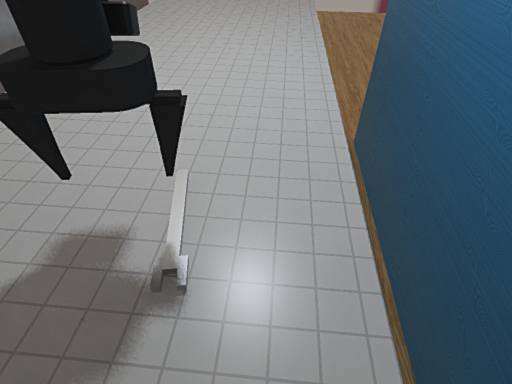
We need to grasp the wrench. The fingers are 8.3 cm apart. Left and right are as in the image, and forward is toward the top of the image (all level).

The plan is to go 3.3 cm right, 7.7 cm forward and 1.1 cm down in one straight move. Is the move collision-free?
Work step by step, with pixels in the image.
Path of the gripper's tip: (119, 176) to (175, 139)
Height above the table: 6.6 cm to 5.5 cm
Nothing is in the way.
Answer: Yes.
